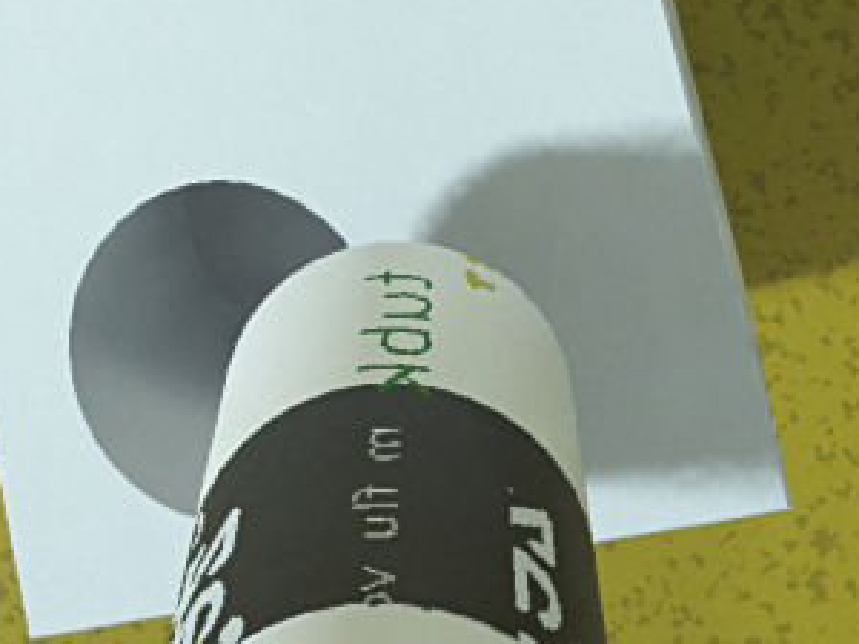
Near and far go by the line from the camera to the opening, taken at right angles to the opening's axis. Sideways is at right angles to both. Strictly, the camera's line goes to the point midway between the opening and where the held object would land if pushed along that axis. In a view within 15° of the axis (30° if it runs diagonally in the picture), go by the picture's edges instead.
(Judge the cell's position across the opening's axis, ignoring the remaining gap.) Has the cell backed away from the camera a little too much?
No
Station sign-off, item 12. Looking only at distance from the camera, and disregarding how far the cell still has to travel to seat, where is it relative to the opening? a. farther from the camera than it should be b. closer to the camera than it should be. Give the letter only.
b
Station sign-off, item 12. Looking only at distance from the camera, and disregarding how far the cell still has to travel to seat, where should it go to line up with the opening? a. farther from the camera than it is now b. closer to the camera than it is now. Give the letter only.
a
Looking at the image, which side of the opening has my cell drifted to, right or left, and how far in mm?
Right, 14 mm
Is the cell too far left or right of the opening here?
right
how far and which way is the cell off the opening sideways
14 mm right
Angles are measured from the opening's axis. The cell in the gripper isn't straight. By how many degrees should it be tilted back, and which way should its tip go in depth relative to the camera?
6°, tip away from the camera
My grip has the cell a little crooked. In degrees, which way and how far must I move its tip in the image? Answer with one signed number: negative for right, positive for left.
-11°
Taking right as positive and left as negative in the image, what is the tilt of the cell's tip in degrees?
-11°
